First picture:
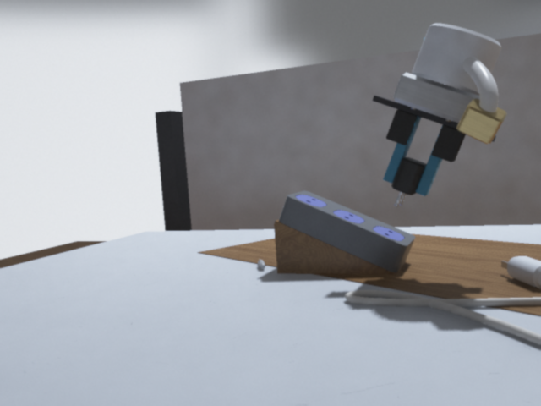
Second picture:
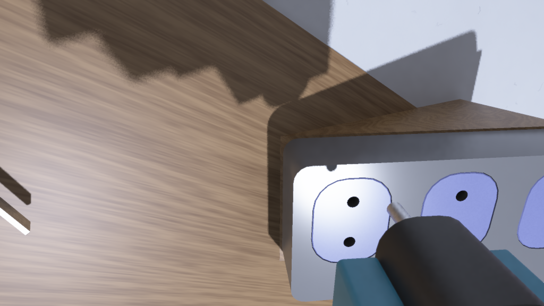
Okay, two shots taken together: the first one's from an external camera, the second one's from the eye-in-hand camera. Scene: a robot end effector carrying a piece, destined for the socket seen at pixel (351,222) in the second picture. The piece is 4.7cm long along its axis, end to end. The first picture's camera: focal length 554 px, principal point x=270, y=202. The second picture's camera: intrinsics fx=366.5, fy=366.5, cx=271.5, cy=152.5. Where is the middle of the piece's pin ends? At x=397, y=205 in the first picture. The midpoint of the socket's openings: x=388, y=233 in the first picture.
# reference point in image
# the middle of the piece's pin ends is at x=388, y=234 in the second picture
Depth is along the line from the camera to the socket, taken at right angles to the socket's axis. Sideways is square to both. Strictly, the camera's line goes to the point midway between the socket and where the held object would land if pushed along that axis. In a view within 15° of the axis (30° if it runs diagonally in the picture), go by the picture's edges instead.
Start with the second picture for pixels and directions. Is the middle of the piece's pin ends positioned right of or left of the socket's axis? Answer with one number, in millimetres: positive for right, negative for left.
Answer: 9
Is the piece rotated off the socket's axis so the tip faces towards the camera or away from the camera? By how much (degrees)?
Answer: 0°
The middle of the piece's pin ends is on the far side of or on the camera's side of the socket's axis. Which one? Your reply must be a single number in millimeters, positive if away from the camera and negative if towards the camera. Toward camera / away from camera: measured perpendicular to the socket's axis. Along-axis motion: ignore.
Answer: -15
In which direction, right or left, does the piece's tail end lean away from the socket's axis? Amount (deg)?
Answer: 0°
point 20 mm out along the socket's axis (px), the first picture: x=395, y=215
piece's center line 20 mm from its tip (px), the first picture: x=405, y=186
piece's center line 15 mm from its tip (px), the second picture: x=411, y=268
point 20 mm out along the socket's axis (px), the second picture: x=368, y=254
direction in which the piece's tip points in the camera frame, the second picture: [-0.10, -0.38, 0.92]
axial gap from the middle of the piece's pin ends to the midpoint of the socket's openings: 34 mm
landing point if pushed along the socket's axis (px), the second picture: x=354, y=183
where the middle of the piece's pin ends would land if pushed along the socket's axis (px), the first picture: x=385, y=236
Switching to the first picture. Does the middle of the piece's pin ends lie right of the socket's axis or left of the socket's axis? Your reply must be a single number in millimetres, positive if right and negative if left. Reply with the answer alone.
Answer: -2
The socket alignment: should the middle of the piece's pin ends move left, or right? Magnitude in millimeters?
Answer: 2 mm right
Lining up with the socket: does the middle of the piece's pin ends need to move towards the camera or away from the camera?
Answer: away
